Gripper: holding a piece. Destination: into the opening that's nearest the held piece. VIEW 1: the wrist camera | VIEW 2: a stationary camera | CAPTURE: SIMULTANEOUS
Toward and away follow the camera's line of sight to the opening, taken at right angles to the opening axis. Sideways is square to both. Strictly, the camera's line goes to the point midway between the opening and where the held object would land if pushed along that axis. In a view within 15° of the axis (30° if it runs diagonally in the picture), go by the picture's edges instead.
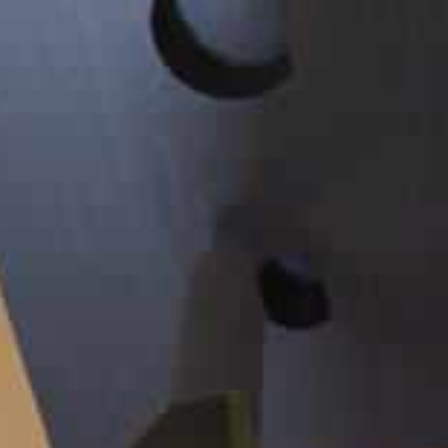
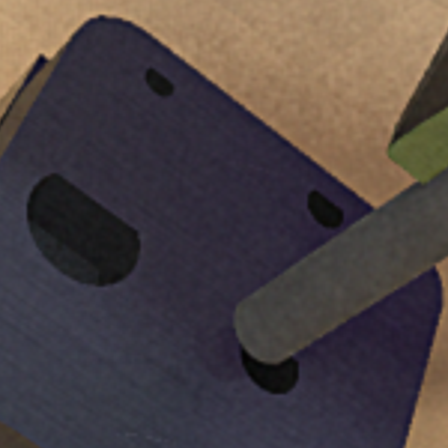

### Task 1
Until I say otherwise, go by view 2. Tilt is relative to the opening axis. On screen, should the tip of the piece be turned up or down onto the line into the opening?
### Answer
down
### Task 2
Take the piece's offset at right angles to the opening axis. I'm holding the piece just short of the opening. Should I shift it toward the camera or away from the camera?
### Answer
I should shift it away from the camera.
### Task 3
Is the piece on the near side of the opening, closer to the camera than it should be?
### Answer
Yes
